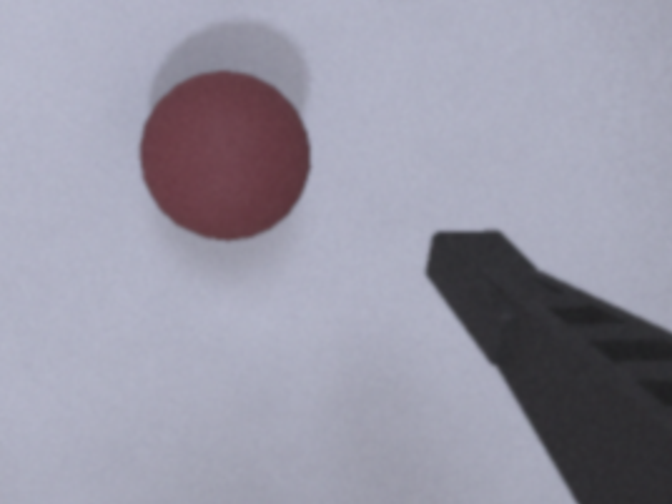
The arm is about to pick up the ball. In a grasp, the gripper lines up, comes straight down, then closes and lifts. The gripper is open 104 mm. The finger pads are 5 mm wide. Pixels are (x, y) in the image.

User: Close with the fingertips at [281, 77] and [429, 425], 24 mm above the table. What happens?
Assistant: A finger catches its edge, and pushes it aside.
